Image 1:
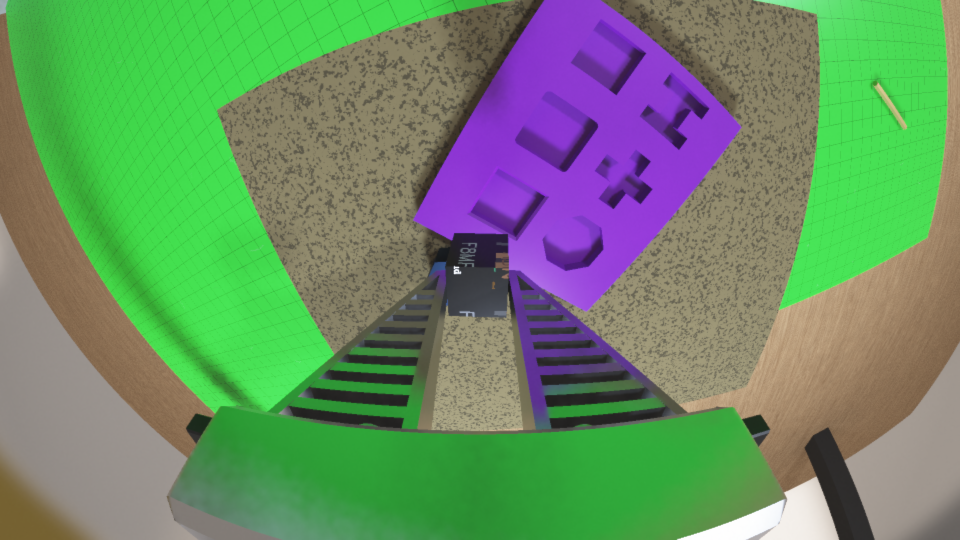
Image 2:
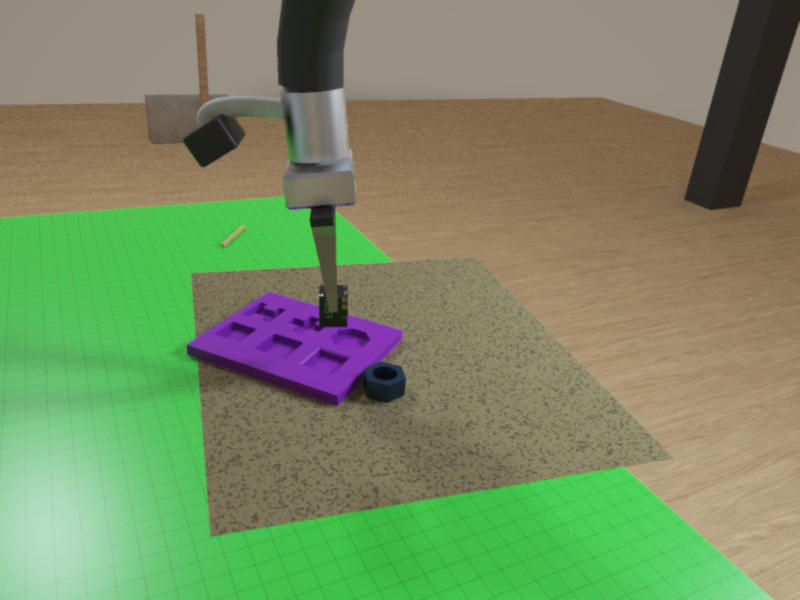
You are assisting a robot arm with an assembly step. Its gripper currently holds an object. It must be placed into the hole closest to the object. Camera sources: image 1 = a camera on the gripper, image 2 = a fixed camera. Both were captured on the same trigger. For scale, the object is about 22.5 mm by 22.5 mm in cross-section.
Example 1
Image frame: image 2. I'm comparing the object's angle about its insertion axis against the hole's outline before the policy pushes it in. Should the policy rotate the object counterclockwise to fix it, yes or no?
No.

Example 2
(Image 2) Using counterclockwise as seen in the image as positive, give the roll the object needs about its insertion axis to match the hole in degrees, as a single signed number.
-30

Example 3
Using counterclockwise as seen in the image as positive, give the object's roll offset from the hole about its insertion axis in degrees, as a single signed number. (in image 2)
30

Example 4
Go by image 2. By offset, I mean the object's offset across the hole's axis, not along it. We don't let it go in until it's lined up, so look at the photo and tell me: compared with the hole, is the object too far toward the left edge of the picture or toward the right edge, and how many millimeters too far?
Toward the right edge, 5.5 mm

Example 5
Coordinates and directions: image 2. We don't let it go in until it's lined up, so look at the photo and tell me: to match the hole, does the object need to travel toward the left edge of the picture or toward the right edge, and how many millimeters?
Toward the left edge, 5.5 mm

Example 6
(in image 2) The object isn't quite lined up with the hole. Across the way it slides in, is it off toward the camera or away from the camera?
toward
